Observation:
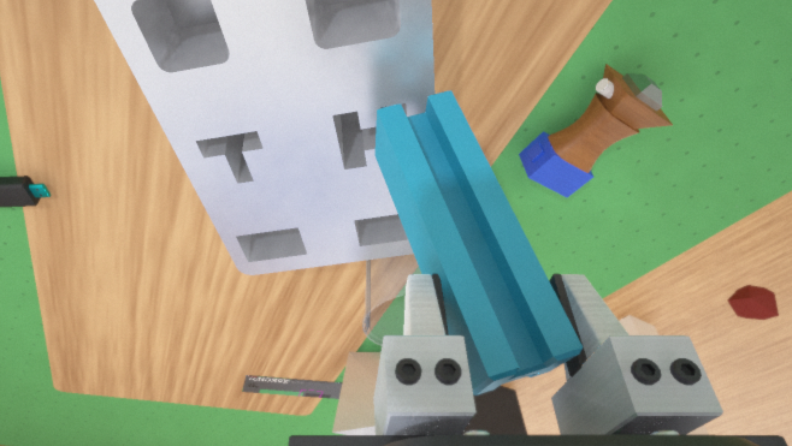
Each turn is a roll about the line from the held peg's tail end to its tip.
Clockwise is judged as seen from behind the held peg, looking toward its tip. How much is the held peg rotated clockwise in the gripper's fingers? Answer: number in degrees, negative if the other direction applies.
-2

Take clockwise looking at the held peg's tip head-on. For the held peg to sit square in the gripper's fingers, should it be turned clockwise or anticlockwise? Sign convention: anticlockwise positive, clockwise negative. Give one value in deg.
2

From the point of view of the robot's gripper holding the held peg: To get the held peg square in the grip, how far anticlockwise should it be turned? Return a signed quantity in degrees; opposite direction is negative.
-2
